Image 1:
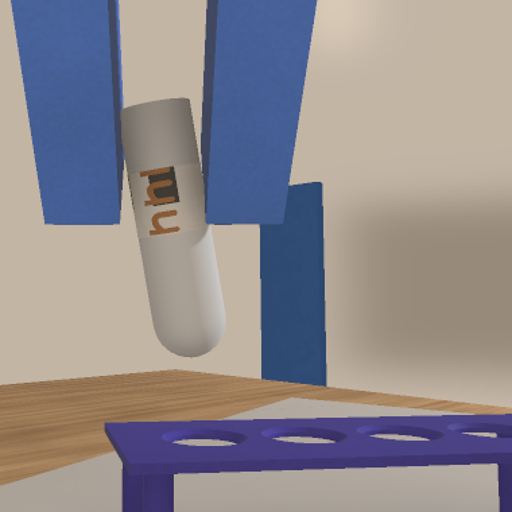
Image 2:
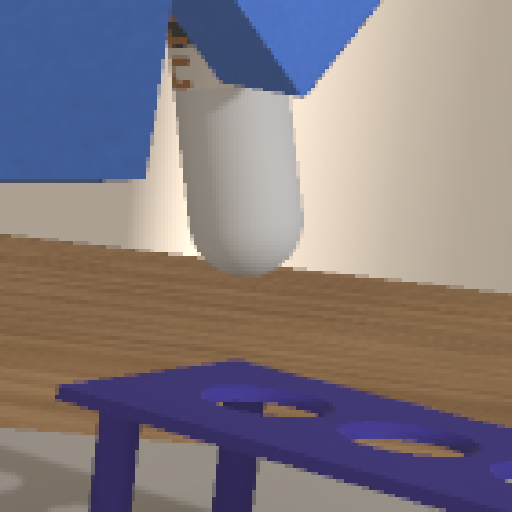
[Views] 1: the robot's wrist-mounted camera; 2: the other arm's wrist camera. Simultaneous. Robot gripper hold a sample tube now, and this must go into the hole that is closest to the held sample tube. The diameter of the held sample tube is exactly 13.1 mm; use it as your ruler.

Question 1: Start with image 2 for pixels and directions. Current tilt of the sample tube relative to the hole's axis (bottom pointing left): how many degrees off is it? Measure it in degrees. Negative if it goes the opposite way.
-12
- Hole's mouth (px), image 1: (204, 437)
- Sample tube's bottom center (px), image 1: (195, 355)
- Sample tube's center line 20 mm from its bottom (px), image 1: (176, 246)
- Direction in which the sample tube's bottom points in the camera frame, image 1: [0.17, 0.98, 0.04]
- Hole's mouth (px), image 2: (267, 401)
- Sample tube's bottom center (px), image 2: (251, 274)
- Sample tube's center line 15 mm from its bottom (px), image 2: (237, 148)
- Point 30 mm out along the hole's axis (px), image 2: (296, 151)
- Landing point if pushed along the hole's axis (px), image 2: (237, 398)
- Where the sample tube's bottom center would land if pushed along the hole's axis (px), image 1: (195, 440)
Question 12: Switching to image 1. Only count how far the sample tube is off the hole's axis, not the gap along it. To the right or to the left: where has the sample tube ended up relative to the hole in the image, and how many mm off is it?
To the left, 1.6 mm
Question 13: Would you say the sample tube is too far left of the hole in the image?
Yes
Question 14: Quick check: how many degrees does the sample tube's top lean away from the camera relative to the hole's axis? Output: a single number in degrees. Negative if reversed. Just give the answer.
-8
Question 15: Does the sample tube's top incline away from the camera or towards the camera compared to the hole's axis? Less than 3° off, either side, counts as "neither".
Towards
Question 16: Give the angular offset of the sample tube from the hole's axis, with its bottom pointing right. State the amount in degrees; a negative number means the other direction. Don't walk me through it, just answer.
9
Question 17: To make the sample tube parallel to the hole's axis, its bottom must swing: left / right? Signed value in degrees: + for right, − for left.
-9
